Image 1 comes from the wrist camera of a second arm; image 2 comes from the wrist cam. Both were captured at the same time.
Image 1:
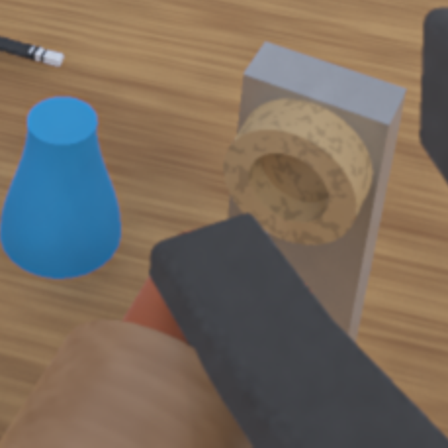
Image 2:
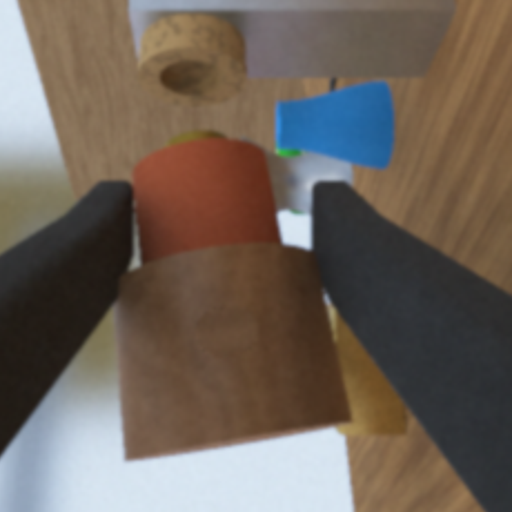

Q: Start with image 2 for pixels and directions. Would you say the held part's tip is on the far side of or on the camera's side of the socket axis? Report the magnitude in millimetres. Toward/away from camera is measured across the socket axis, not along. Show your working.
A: Image 2: tip at (196, 145), socket at (192, 78)
Image 1: tip at (257, 265), socket at (288, 188)
Let g be the gap along the axis, d the offset away from image 2's camera, and s the offset to the right in image 2
s ≈ 1.4 mm
In image 2 it looks 17.1 mm out along the axis: 0.84 g + 0.54 d = 17.1
In image 1 it looks 2.1 mm across the axis (right is positive): -0.98 d + 0.21 s = 2.1
Solving: g = 21.5 mm, d = -1.8 mm
Answer: Camera's side, 1.8 mm
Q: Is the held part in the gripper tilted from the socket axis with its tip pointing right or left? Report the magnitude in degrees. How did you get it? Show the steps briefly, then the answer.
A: Tip at (196, 145)
50 mm back along its center line: (225, 346)
If it were straight, that would be at (191, 347)
The difference has a component of 34.2 px right
At about 4.51 px/mm, that's 34.2 / 4.51 = 7.6 mm
Its tail end leans asin(7.6 / 50) = 9° that way, so its tip points left
Answer: Left, 9°
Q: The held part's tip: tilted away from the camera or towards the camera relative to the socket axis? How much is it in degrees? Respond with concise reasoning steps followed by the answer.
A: If it were straight, the held part would be seen about 63° from end-on
It's seen about 65° from end-on
Its tail end leans 65 - 63 = 2° away from the camera, so its tip points towards the camera
Answer: Towards, 2°
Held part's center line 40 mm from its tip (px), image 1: (164, 441)
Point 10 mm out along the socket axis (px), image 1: (271, 218)
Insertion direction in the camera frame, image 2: [0.00, -0.87, 0.50]
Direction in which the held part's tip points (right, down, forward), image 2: [-0.15, -0.87, 0.47]
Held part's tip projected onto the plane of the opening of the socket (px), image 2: (197, 75)
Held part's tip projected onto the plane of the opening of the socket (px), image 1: (295, 196)
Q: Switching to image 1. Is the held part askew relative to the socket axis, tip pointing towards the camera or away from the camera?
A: Towards
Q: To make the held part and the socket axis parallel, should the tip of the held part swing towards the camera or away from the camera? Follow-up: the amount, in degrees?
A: Away, 9°
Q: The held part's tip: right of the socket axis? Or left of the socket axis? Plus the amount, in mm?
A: Right, 2.1 mm
